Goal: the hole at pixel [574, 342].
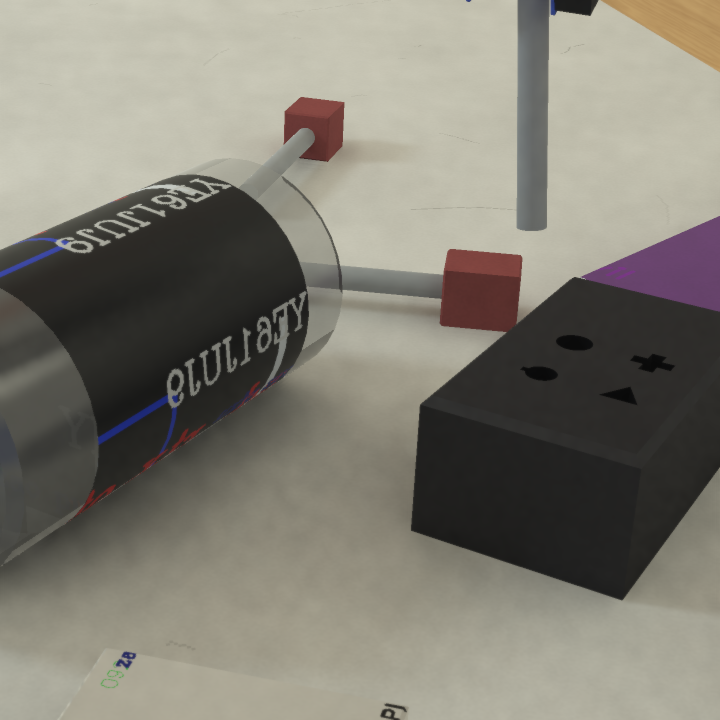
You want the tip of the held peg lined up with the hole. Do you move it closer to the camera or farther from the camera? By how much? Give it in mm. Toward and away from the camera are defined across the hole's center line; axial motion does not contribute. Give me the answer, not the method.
Closer, 12.0 mm
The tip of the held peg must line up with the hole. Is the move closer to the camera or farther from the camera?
Closer
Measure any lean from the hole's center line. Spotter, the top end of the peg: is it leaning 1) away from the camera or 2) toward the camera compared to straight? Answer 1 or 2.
1
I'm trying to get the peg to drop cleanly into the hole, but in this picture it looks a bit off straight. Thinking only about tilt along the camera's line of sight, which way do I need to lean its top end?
Toward the camera
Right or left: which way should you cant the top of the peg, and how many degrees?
Right, 5 degrees
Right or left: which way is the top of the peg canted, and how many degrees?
Left, 5 degrees
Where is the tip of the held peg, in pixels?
(531,227)
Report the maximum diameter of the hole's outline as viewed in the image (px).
37 px
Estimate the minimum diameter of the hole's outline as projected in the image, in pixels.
15 px
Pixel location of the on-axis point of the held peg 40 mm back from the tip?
(533,15)
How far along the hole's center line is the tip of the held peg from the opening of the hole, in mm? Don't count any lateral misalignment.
17.9 mm
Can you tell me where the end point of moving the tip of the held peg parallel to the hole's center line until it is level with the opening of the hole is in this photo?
(523,312)
